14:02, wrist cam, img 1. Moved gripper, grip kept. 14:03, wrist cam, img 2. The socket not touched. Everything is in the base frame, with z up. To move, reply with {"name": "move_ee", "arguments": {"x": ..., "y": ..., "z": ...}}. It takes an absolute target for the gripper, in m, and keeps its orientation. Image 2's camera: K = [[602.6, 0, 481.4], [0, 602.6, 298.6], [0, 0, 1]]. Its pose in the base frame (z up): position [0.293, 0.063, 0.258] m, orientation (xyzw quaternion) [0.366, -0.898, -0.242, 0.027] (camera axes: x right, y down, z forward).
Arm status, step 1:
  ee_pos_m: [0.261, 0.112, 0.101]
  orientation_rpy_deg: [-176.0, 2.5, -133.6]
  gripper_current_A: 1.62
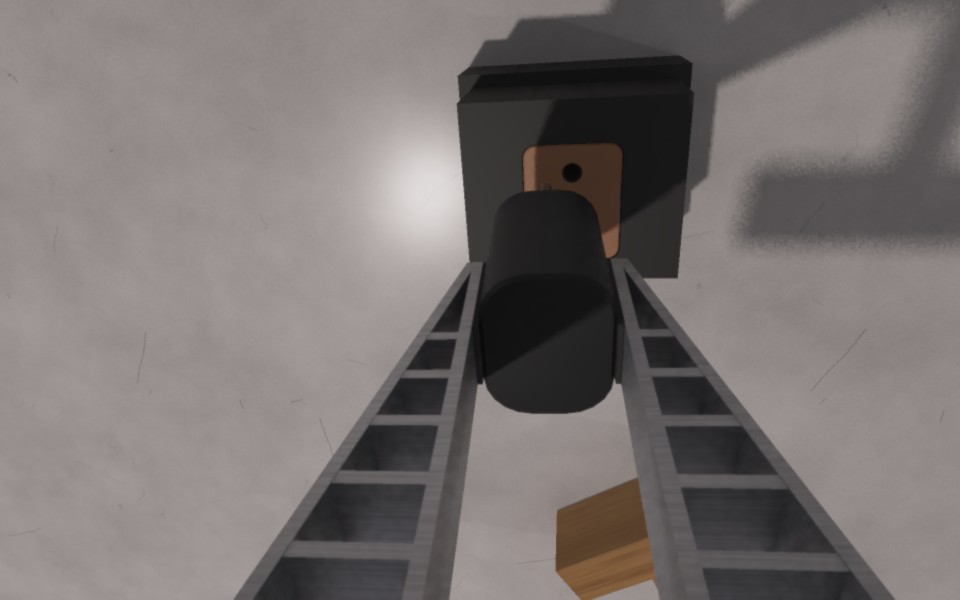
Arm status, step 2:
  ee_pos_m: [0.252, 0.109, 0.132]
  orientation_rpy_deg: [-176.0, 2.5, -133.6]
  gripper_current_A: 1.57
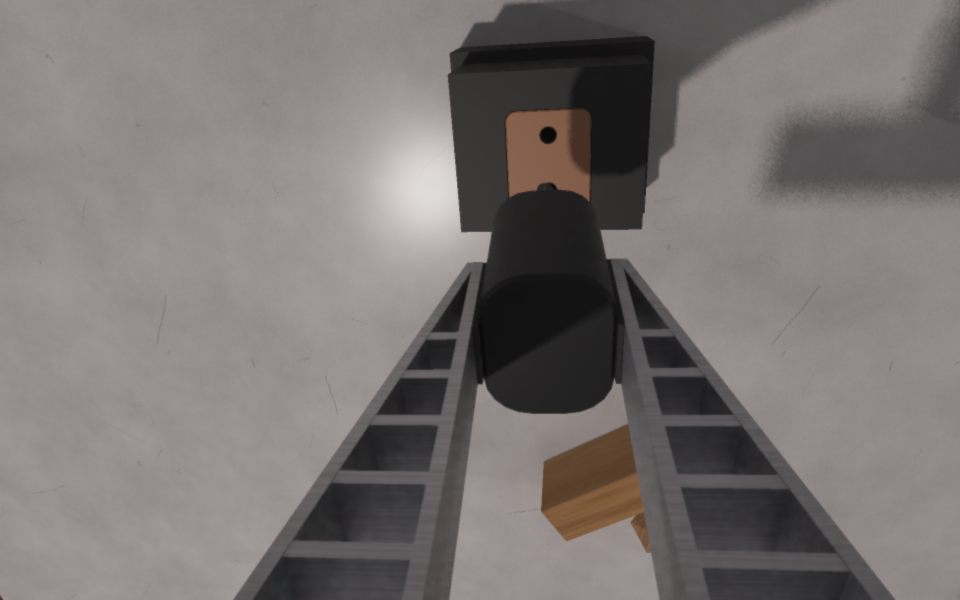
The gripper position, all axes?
[0.252, 0.109, 0.132]
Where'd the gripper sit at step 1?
[0.261, 0.112, 0.101]
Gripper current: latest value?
1.57 A
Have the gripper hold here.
{"name": "move_ee", "arguments": {"x": 0.252, "y": 0.109, "z": 0.132}}
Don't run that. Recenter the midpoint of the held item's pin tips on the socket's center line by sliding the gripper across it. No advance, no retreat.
{"name": "move_ee", "arguments": {"x": 0.256, "y": 0.105, "z": 0.132}}
